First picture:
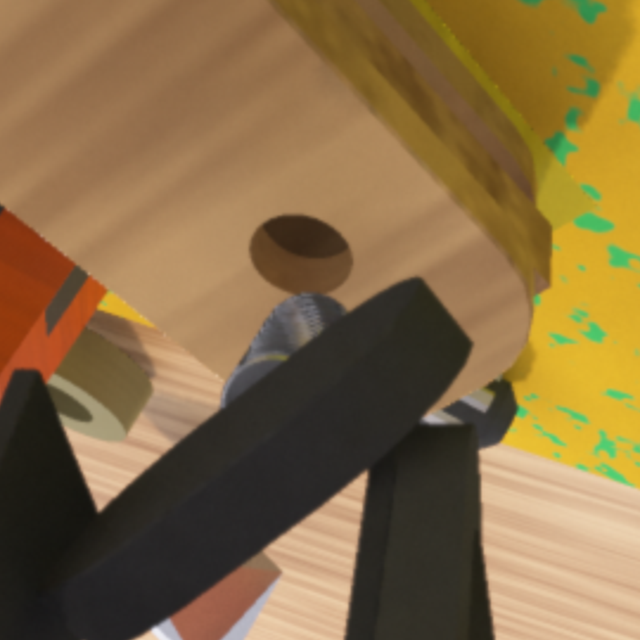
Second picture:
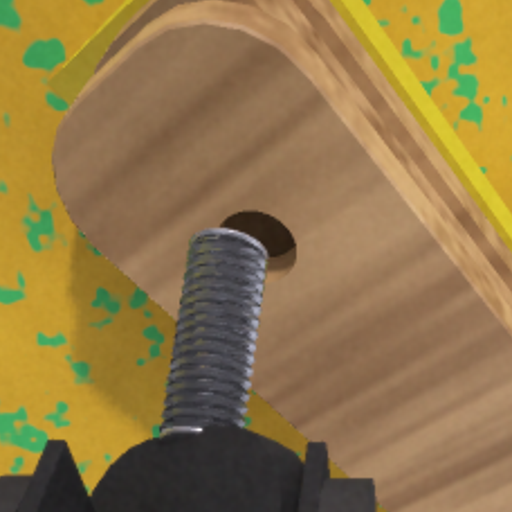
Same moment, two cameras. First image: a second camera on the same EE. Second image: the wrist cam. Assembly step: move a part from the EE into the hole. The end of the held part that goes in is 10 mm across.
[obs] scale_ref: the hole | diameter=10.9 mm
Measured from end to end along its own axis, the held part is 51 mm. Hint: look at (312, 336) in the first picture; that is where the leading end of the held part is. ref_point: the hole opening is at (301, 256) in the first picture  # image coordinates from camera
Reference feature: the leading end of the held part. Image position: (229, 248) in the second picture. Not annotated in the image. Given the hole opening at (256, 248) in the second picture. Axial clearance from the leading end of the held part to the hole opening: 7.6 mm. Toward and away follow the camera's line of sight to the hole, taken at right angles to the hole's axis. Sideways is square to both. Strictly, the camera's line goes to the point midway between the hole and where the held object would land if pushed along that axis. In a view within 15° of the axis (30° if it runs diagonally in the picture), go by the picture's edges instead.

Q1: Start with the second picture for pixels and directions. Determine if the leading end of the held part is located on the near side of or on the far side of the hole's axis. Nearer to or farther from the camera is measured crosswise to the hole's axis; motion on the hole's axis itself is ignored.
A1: near side

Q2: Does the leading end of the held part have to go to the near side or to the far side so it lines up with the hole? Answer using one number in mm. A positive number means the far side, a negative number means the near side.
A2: +3.7

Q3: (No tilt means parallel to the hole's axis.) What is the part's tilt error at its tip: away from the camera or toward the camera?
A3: The tip is off by 28° toward the camera.

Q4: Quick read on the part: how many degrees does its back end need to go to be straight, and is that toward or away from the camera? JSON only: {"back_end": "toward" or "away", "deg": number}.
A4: {"back_end": "toward", "deg": 28}
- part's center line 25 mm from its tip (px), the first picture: (279, 407)
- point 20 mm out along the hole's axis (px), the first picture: (271, 387)
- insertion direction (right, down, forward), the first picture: [0.01, -0.74, 0.67]
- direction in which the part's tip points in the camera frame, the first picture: [-0.06, -0.35, 0.94]
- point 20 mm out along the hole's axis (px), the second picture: (233, 339)
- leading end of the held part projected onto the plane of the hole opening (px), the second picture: (238, 216)
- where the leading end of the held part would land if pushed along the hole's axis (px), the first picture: (322, 290)
